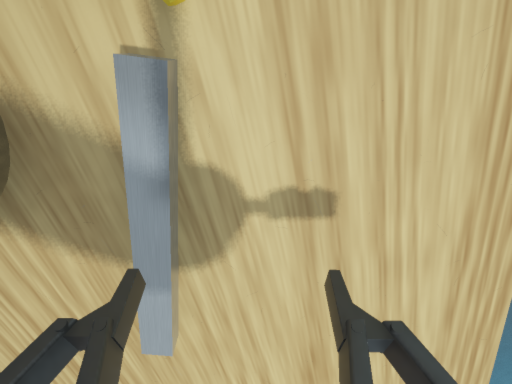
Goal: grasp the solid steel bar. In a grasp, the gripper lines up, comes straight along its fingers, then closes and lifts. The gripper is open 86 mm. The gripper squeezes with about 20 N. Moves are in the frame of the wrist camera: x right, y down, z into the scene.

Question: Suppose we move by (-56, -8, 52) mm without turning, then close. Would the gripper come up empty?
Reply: No

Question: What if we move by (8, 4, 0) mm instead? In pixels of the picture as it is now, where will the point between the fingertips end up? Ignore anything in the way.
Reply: (251, 285)

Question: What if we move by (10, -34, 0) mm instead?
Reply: (256, 205)
